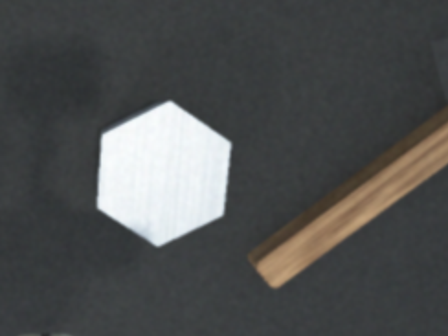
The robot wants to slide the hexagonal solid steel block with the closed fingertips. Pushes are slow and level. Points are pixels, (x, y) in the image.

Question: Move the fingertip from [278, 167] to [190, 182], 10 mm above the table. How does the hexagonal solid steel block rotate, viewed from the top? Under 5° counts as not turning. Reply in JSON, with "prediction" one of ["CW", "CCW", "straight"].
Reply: {"prediction": "CW"}
